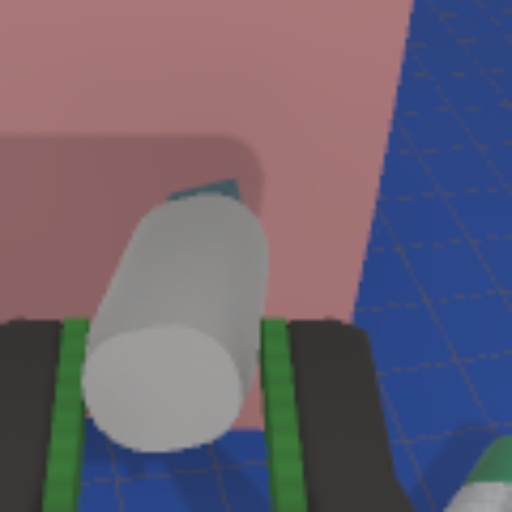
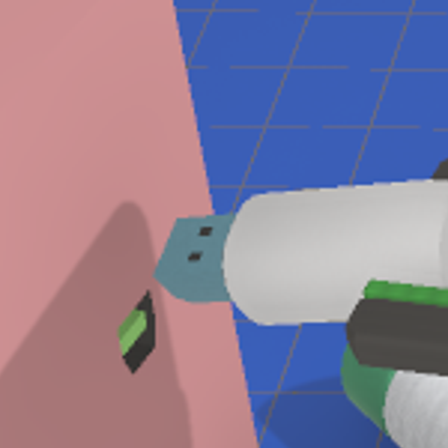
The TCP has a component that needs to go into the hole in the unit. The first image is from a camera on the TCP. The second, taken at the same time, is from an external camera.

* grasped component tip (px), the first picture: [211, 213]
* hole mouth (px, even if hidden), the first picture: [203, 245]
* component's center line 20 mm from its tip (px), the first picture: [192, 281]
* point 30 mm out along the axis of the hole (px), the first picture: [197, 422]
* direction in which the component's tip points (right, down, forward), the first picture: [0.13, -0.23, 0.97]
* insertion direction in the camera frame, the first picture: [0.04, -0.53, 0.85]
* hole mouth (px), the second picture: [138, 335]
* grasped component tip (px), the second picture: [181, 265]
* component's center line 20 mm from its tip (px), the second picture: [315, 255]
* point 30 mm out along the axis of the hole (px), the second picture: [369, 376]
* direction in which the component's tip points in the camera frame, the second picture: [-0.82, -0.01, 0.57]
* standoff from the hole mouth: 7.6 mm
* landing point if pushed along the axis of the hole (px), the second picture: [123, 255]
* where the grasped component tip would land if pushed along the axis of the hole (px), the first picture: [212, 175]
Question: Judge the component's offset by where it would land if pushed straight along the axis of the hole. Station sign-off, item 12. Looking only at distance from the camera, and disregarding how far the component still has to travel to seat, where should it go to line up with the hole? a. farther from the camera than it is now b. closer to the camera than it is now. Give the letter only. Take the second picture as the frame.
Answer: a
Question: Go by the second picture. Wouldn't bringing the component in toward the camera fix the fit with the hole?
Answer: No
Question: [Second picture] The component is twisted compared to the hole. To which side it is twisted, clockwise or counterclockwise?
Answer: Counterclockwise
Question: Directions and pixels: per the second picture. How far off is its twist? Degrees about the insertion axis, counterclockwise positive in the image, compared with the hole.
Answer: +21
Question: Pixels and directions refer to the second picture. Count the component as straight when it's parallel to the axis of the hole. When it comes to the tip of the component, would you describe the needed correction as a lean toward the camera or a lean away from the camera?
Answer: Toward
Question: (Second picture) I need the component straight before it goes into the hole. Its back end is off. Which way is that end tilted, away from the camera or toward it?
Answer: Toward the camera.
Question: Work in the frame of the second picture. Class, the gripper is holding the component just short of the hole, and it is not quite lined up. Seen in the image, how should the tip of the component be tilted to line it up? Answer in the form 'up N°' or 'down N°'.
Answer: up 10°
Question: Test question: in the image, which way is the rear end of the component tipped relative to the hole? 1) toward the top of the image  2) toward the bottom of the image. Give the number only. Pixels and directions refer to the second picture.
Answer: 1
